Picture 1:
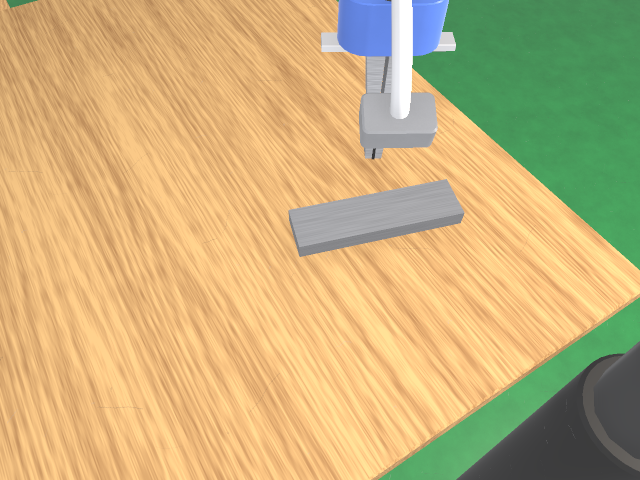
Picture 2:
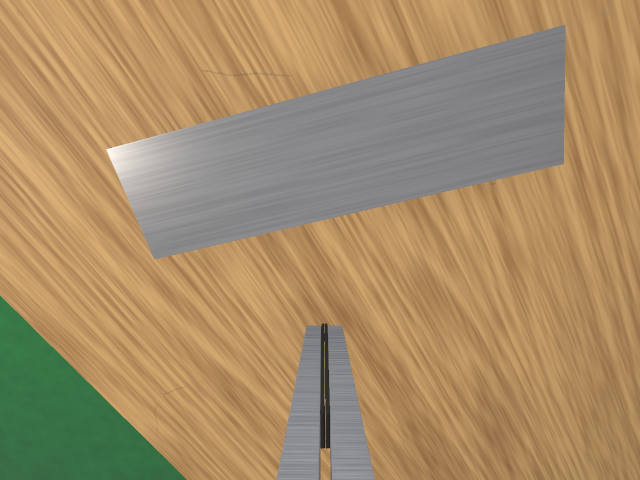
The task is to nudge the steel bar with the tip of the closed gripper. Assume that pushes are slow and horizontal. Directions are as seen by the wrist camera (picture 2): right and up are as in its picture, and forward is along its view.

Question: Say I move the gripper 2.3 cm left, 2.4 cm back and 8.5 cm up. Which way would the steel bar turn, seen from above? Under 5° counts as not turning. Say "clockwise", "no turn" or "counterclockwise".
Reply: clockwise
